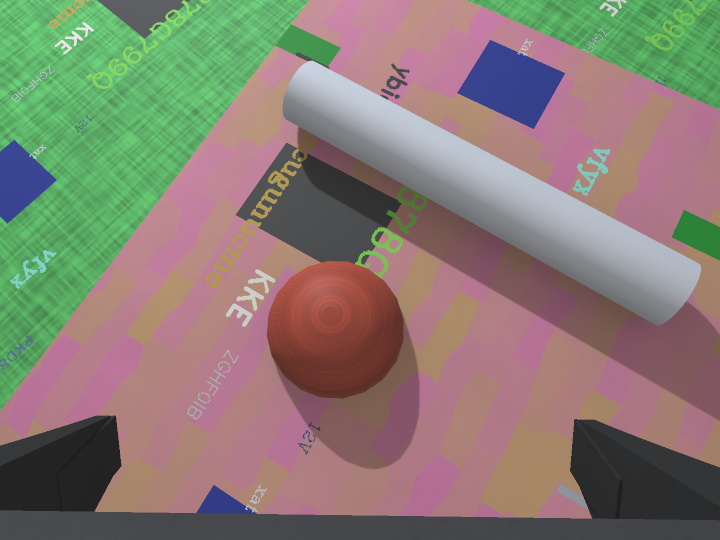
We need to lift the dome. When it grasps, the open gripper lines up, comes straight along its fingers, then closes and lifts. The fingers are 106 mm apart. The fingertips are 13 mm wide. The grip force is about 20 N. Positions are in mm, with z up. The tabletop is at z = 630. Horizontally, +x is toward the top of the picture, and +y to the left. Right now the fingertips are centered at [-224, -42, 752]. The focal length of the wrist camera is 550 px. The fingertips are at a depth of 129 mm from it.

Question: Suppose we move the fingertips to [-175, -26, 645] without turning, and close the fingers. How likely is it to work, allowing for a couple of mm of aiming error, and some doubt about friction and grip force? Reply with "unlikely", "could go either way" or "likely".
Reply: could go either way

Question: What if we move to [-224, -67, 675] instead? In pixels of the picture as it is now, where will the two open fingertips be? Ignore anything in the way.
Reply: [278, 442] and [569, 445]
